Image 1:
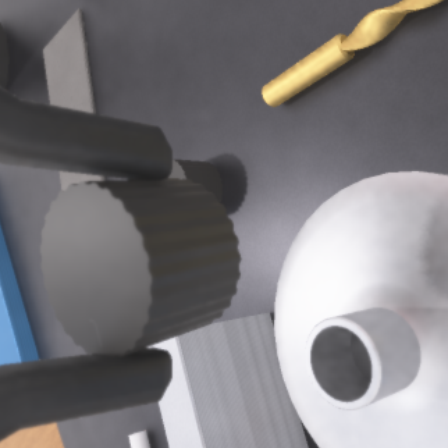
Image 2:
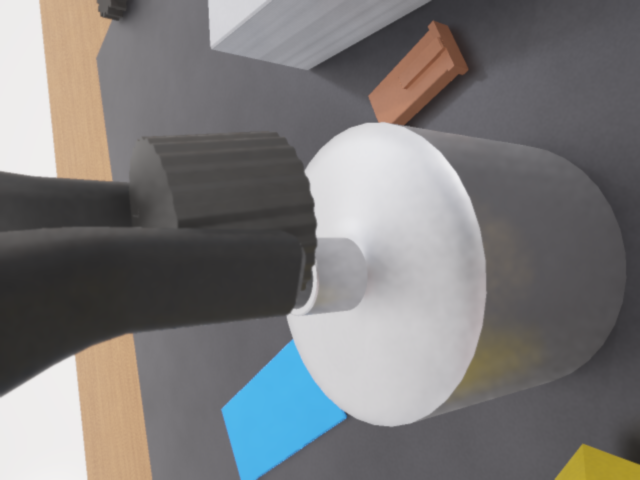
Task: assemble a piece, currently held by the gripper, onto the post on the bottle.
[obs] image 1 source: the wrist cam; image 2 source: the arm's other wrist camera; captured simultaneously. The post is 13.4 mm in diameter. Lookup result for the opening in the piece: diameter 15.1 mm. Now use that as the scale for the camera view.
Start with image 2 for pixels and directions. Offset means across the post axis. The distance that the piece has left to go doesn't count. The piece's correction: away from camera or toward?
Away from the camera.
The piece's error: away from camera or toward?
Toward the camera.
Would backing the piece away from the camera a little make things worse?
No
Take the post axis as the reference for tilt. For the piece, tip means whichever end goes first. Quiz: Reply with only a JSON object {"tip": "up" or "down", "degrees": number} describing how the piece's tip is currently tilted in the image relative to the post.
{"tip": "up", "degrees": 7}
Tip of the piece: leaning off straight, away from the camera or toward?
Toward
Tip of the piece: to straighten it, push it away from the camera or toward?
Away
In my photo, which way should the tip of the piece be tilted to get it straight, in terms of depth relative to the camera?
Away from the camera
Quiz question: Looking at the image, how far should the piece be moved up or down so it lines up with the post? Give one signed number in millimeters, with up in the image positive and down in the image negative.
-8.7 mm
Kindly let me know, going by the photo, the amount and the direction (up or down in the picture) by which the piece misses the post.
Up, 8.7 mm
